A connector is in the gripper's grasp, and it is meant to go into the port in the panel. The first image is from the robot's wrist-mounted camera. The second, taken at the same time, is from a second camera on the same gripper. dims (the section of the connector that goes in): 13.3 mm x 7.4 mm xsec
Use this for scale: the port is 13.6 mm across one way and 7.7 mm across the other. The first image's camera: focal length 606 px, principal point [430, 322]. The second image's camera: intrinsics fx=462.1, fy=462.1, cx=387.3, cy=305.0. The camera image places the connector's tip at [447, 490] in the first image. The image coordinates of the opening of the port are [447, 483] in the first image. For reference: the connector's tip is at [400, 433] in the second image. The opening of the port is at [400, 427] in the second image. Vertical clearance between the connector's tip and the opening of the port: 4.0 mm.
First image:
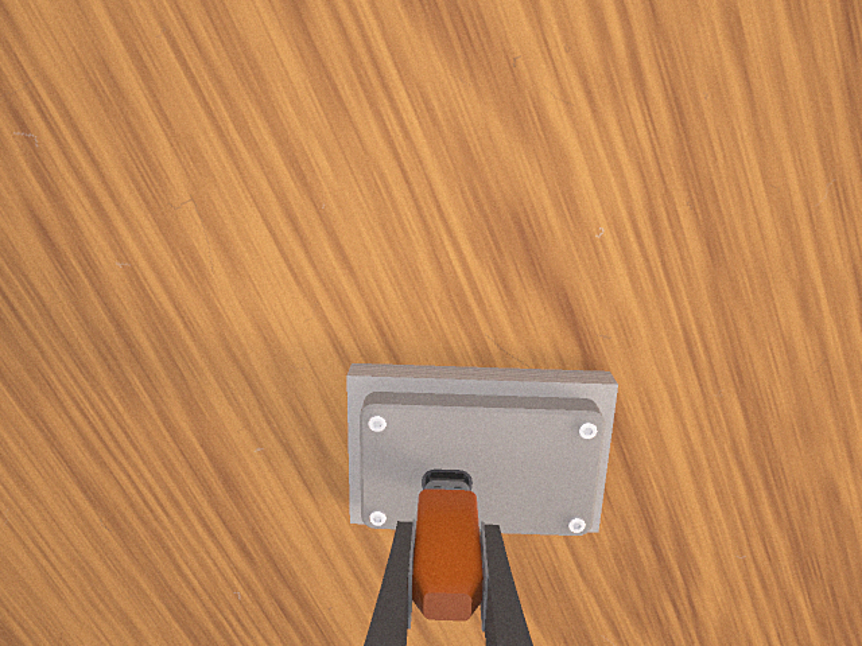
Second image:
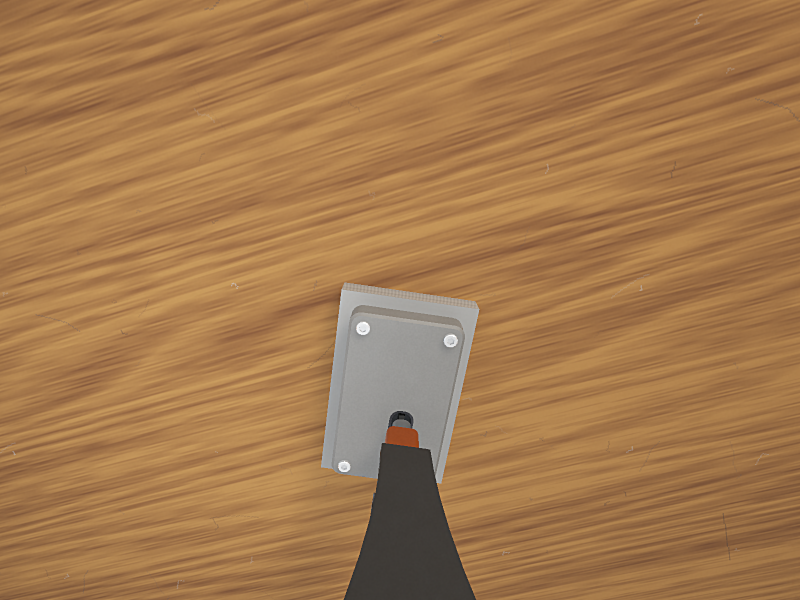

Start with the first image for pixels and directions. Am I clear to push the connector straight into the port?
Yes. It's lined up and straight, so push it straight in.
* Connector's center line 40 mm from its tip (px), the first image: [447, 588]
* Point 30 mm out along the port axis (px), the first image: [447, 548]
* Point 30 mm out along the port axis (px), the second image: [400, 478]
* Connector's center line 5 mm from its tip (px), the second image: [400, 441]
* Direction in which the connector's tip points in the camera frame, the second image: [0.02, -0.32, 0.95]
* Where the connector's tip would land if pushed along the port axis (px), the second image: [400, 427]
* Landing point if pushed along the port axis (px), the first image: [447, 483]
